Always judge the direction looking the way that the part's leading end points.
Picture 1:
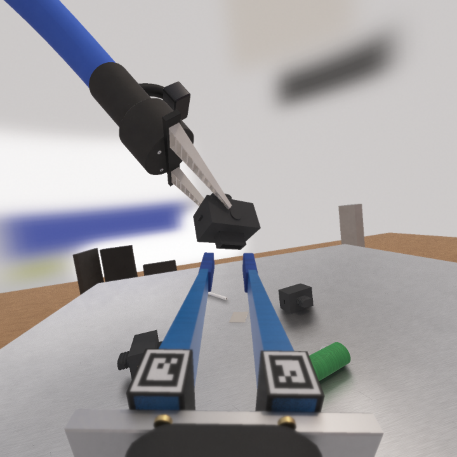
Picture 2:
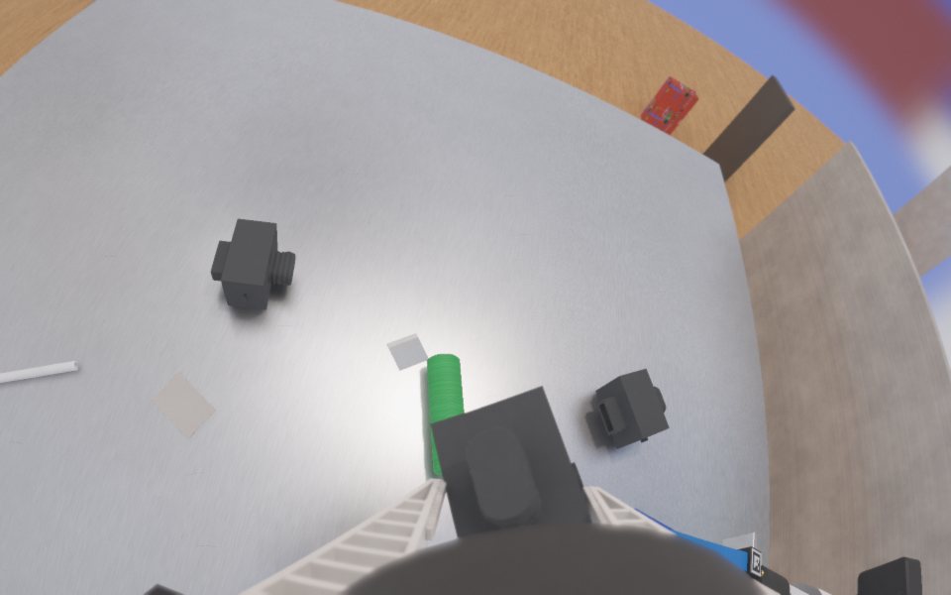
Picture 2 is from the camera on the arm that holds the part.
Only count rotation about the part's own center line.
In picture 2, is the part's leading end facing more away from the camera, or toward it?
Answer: Away
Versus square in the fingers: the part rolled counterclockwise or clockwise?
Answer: Counterclockwise
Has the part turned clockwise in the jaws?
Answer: No
